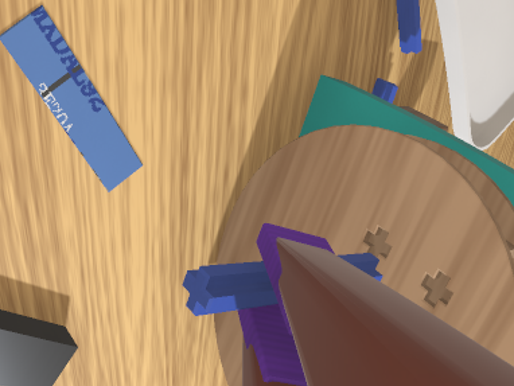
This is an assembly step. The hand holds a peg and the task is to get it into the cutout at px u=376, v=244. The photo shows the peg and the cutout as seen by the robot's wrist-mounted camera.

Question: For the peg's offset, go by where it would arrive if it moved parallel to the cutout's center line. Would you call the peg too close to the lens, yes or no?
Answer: Yes
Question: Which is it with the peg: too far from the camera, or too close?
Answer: Too close to the camera, 8.3 mm.
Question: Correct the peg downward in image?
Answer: No
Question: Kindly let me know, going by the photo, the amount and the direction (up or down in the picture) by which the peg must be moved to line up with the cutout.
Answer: Up, 7.7 mm
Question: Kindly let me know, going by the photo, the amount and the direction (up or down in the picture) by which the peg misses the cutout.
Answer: Down, 7.7 mm
